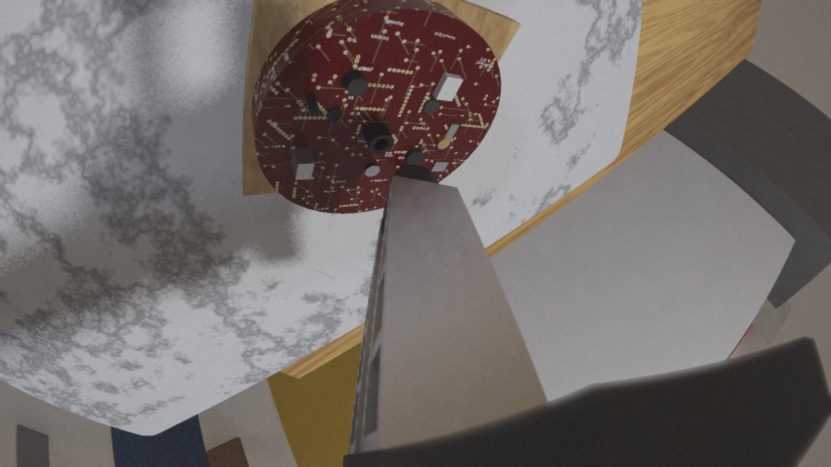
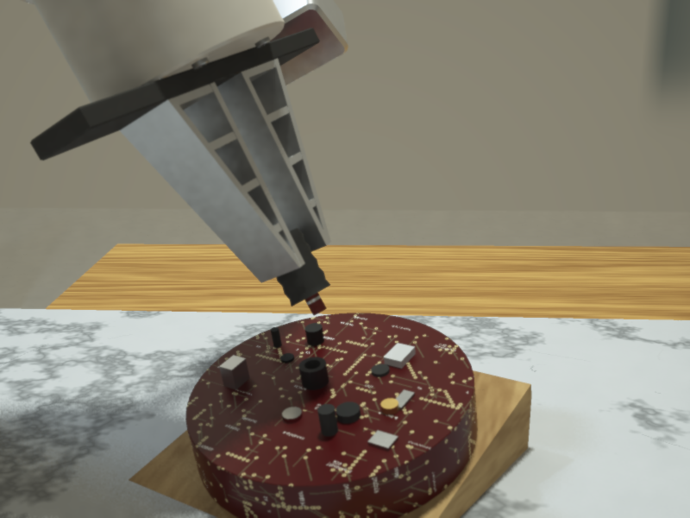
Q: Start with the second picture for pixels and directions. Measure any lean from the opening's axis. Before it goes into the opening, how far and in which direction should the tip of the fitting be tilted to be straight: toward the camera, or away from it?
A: 27° away from the camera
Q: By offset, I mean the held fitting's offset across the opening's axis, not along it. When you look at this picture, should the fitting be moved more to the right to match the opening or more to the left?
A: left
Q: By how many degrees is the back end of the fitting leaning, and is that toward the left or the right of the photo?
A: 19°, toward the left.
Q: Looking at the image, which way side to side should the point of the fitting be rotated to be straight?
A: Left
